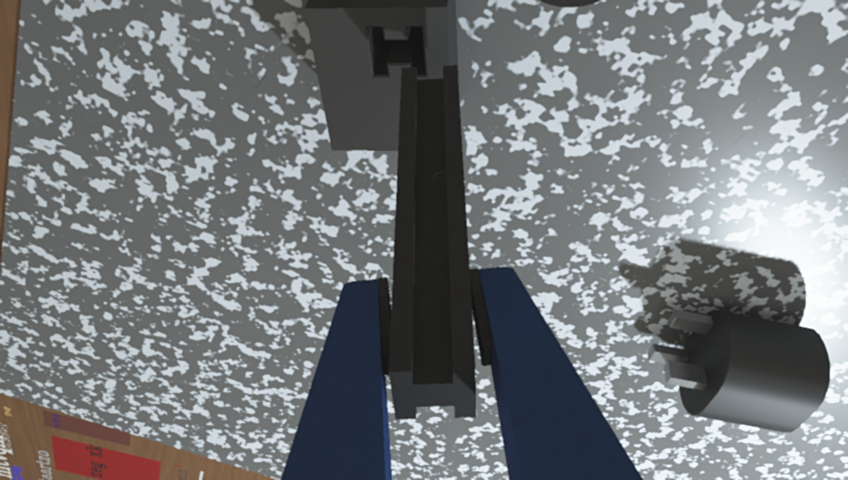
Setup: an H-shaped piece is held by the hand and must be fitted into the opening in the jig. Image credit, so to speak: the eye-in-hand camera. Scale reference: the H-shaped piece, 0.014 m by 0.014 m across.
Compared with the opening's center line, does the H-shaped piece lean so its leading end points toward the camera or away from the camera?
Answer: away

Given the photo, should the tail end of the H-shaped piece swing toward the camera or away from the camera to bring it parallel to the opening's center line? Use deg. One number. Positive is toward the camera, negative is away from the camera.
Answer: -1.8

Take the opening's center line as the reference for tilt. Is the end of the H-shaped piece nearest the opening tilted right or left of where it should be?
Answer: left

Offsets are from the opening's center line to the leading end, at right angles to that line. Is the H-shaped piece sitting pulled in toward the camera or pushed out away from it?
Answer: Pushed out away from the camera, 2.4 mm.

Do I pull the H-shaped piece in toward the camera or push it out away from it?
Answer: Pull it in toward the camera, 2.4 mm.

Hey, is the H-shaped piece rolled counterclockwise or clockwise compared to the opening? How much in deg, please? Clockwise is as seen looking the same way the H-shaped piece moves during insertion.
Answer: clockwise, 0.7°

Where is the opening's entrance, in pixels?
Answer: (396, 52)

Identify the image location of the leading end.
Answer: (430, 90)

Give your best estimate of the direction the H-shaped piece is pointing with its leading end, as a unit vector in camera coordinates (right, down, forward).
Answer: [0.00, -0.70, 0.72]

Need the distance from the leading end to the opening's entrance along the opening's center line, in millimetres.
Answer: 10.1 mm

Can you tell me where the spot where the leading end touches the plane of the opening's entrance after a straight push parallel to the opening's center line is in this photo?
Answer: (434, 69)
